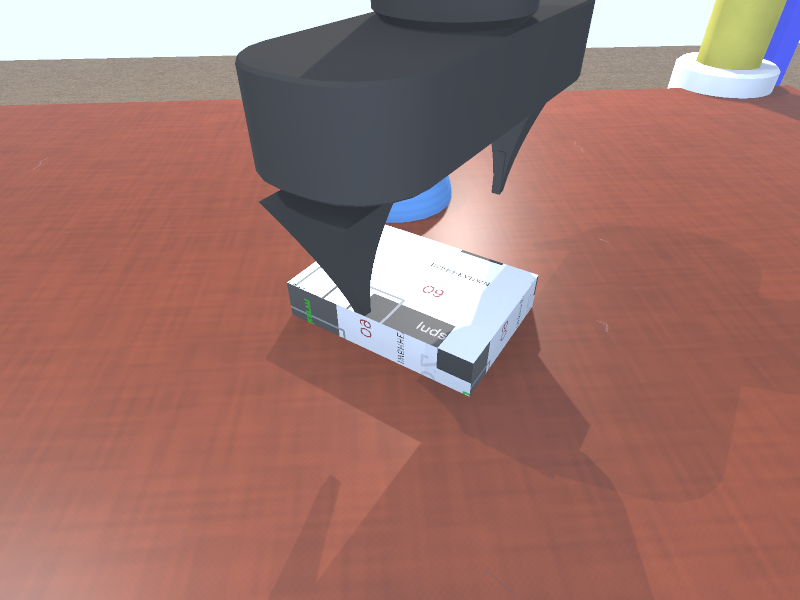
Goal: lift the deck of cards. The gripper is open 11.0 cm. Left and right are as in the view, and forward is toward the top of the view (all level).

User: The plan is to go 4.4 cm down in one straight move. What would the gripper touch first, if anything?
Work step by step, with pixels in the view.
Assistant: Path of the gripper's tip: (441, 242) to (437, 318)
Height above the table: 2.9 cm to -1.5 cm
After 3.1 cm, a finger hits the table at (373, 369).
Answer: The table
